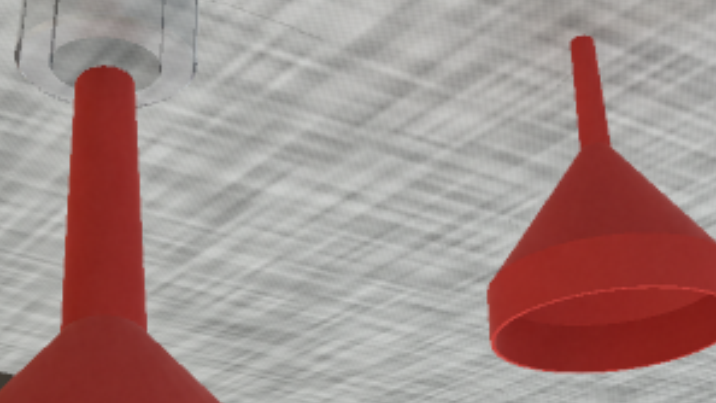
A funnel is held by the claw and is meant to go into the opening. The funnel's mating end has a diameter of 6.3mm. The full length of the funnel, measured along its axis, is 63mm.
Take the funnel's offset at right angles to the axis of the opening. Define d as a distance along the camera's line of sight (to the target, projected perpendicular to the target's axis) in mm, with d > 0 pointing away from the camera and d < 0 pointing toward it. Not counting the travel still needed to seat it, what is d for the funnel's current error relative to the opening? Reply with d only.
0.6

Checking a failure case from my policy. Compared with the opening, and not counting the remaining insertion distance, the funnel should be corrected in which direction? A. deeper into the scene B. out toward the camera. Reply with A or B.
B

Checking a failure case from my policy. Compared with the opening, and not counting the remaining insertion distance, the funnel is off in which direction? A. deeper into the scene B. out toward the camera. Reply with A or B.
A

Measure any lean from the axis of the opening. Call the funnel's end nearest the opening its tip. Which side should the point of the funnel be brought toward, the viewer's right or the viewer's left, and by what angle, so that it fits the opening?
The viewer's right, 2°

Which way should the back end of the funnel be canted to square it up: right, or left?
It should be canted left.

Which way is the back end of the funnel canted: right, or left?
It's canted right.

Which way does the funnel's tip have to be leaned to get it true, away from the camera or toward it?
Toward

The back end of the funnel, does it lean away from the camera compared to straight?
No

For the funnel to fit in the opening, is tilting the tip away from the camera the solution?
No
